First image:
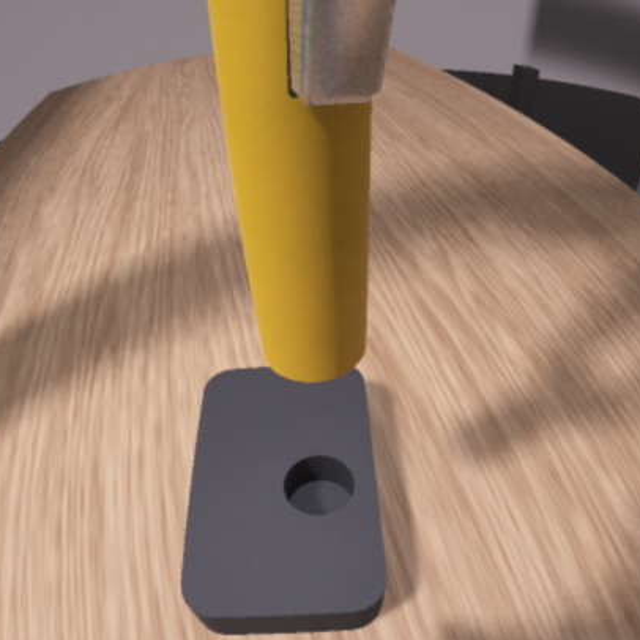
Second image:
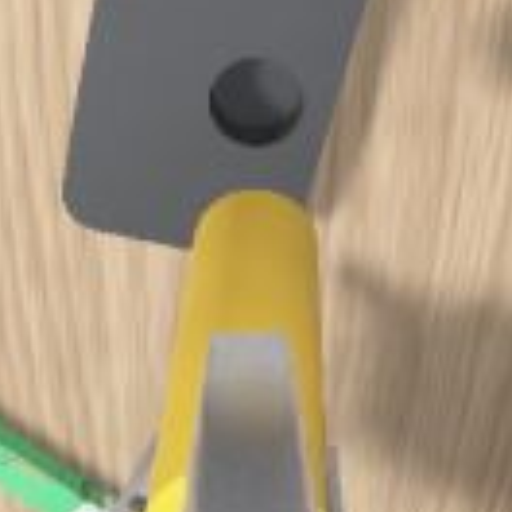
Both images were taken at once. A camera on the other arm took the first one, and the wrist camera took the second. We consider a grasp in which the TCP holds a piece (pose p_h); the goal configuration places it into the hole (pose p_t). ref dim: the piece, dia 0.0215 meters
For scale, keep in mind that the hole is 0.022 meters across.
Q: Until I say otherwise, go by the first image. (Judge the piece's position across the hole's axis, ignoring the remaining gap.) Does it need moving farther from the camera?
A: Yes.
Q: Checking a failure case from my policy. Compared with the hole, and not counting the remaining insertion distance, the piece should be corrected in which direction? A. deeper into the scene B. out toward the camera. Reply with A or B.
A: A
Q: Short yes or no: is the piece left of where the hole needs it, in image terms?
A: No
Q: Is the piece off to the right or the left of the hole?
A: It's off to the right.
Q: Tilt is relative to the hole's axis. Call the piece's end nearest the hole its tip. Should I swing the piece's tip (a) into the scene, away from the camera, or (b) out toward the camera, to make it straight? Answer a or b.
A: b
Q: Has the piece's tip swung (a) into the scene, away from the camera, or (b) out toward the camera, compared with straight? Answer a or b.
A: a
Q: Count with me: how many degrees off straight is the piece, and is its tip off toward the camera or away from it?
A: 2 degrees, away from the camera.
